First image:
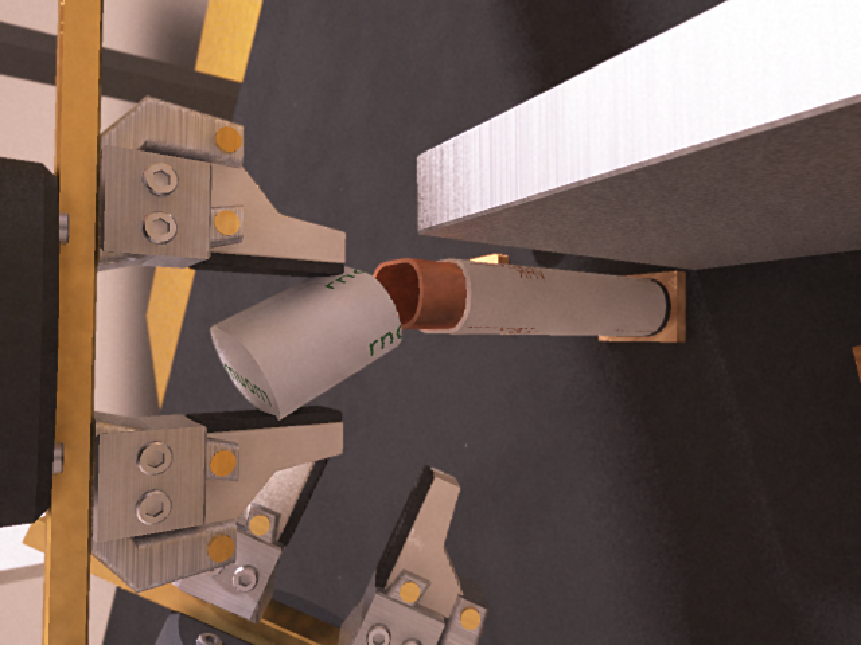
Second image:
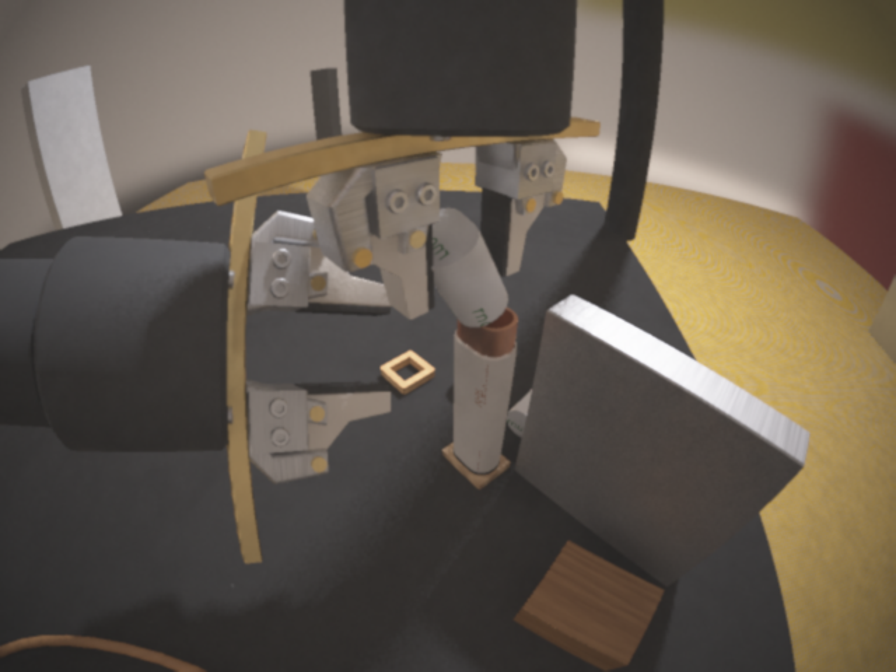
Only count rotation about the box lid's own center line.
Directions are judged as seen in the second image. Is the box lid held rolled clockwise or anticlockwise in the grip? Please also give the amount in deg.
16 deg clockwise
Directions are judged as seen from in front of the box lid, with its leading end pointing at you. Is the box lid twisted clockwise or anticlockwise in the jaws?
anticlockwise
